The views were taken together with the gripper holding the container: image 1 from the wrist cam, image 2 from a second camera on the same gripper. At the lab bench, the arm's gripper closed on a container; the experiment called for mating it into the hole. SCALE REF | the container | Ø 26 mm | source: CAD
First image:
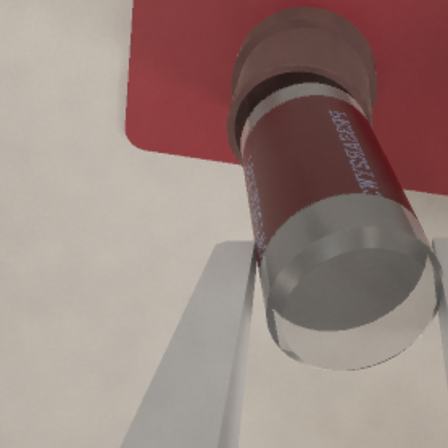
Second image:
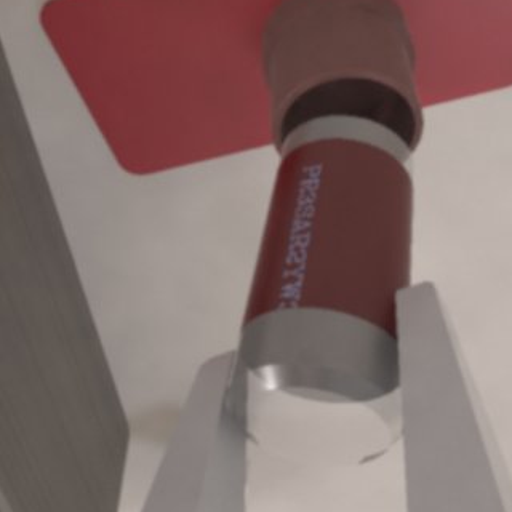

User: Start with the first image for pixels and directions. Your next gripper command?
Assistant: Tilt the container's rear end 11.5 degrees left, pivoting on its leading end. Move the container 1 mm left and 2 mm to the far side. Then push it straight in.
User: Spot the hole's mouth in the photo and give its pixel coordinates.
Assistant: (299, 131)
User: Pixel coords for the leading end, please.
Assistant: (304, 136)
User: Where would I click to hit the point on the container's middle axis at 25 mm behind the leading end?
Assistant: (327, 207)
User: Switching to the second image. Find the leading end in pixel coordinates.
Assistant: (348, 156)
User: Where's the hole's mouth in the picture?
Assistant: (348, 131)
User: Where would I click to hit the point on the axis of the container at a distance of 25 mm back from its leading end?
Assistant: (333, 269)
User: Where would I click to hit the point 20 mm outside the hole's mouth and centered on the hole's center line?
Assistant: (358, 208)
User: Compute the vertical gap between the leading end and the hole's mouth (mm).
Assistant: 5 mm
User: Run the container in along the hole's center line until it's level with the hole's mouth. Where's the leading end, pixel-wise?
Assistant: (345, 138)
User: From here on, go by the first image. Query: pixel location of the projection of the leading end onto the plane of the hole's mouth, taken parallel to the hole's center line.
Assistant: (305, 125)
